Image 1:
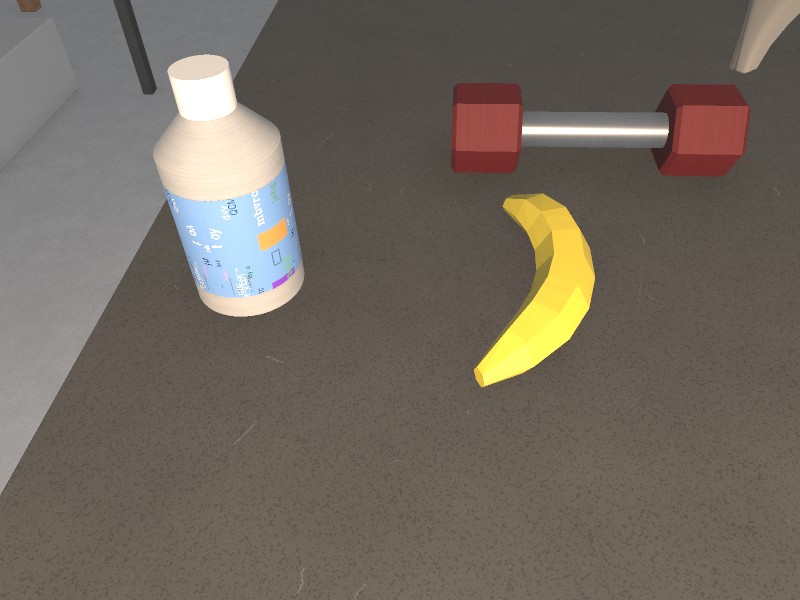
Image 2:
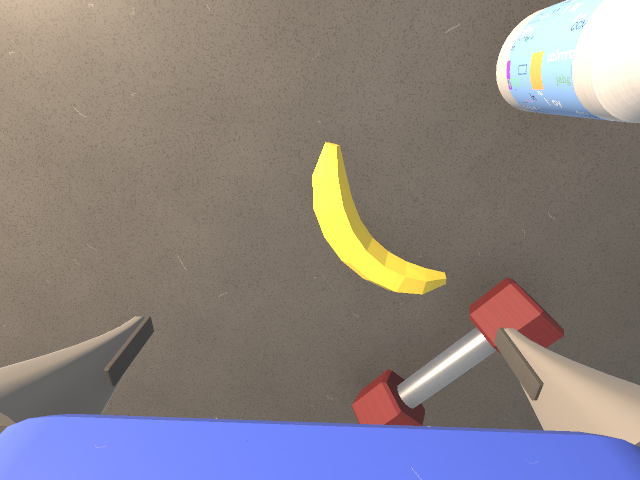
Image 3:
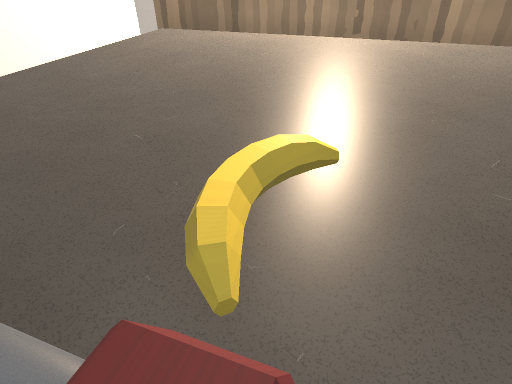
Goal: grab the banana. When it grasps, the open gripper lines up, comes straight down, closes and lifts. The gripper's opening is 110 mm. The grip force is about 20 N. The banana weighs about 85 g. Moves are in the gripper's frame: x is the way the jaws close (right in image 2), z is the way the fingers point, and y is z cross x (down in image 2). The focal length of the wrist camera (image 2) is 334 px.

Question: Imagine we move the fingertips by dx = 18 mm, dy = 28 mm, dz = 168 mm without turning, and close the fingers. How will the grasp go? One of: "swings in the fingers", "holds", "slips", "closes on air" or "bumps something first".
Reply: holds

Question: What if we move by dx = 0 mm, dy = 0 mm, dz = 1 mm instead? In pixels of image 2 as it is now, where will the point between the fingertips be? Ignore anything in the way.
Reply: (323, 326)

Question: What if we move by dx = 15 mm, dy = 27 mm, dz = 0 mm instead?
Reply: (364, 391)

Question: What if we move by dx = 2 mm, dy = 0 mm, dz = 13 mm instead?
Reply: (329, 305)

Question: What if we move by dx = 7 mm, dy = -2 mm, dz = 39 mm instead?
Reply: (340, 266)

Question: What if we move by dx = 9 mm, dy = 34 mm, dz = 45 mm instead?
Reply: (340, 325)

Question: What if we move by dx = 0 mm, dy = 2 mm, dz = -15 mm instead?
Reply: (322, 368)

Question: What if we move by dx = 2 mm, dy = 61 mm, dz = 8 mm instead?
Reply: (323, 432)
